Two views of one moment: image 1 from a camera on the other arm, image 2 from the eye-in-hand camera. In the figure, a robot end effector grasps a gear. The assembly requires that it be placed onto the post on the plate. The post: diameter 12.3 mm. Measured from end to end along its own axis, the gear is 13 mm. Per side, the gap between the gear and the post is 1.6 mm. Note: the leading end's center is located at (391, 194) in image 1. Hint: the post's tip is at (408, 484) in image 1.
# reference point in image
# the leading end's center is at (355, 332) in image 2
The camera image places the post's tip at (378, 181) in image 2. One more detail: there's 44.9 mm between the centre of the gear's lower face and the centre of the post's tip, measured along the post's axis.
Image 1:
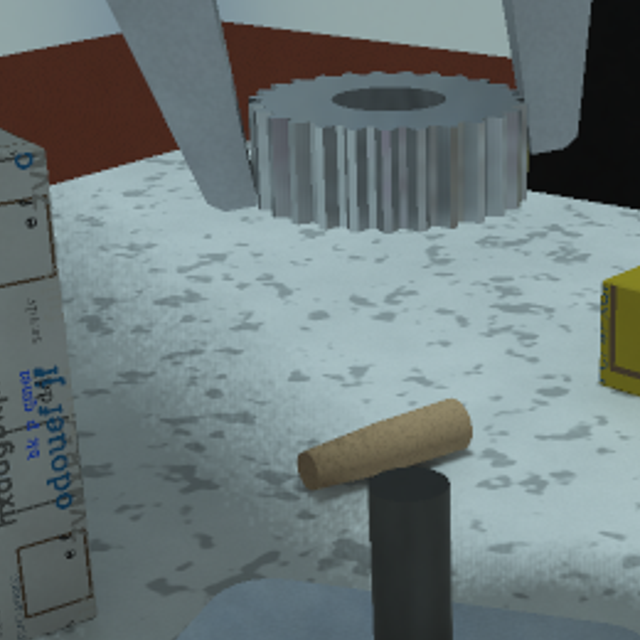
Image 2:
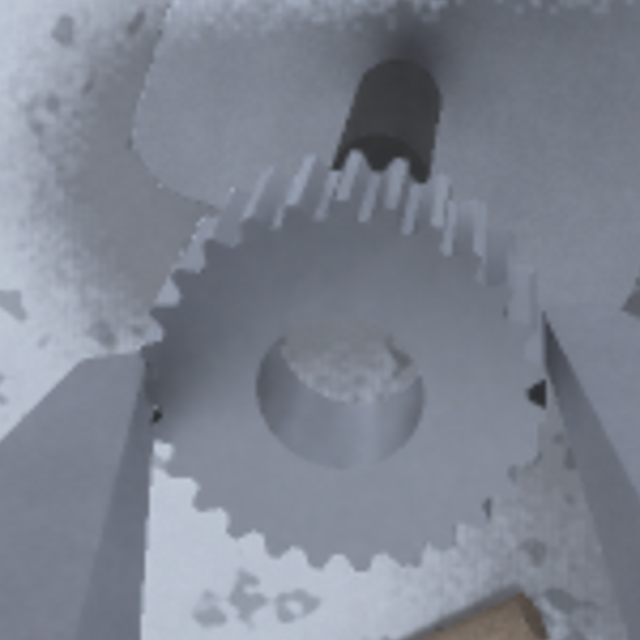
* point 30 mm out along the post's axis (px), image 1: (403, 294)
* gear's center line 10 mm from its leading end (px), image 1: (389, 123)
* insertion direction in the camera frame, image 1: [0.00, 0.93, 0.38]
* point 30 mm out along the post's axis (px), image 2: (356, 275)
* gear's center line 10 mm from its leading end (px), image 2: (343, 377)
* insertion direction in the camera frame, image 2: [0.10, -0.33, 0.94]
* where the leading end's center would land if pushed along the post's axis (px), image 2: (389, 181)
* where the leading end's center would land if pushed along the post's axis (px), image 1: (400, 484)
